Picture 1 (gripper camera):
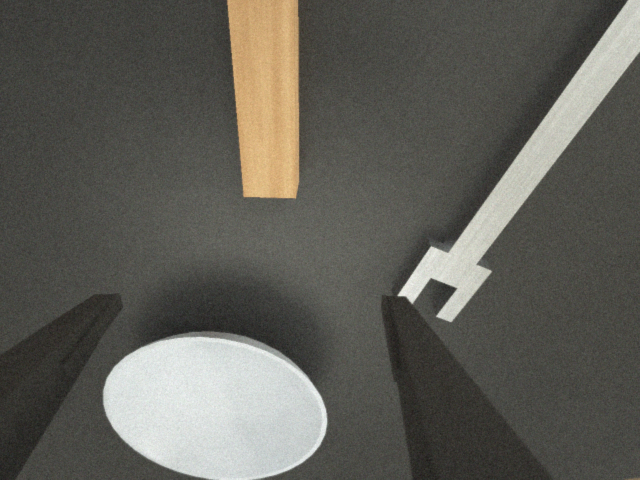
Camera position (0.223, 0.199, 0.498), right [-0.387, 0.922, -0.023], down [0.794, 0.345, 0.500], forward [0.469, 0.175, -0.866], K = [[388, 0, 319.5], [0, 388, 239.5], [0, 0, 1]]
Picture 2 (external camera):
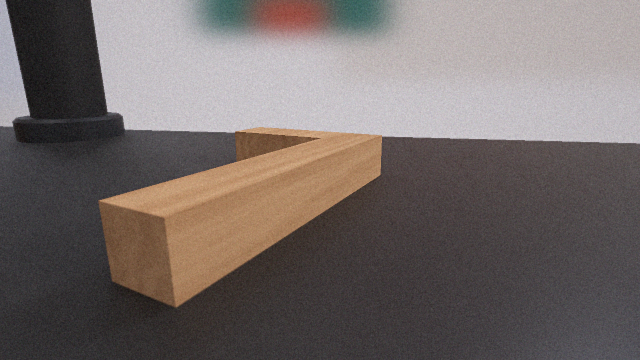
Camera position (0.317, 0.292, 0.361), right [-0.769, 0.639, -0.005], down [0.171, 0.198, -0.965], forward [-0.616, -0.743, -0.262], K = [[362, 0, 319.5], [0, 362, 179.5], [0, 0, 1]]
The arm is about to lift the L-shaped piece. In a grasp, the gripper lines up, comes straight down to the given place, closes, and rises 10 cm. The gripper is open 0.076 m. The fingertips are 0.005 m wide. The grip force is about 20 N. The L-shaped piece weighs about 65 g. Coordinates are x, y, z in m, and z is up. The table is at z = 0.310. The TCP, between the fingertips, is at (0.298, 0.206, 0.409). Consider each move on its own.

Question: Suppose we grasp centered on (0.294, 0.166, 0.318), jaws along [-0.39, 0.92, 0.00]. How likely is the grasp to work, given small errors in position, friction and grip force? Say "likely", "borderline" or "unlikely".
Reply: unlikely

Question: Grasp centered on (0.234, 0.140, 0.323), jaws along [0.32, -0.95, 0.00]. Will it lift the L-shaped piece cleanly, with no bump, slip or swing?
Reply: No

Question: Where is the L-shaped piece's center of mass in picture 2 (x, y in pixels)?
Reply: (291, 170)

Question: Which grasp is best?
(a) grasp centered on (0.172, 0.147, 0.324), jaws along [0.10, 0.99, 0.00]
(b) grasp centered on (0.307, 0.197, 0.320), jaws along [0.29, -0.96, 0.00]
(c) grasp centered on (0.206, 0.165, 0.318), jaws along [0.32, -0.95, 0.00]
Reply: (c)

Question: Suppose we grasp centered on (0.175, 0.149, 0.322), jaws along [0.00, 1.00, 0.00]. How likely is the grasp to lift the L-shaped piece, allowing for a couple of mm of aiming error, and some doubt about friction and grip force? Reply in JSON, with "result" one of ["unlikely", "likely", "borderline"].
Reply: {"result": "unlikely"}

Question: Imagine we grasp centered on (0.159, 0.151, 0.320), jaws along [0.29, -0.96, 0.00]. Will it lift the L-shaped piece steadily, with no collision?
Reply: No
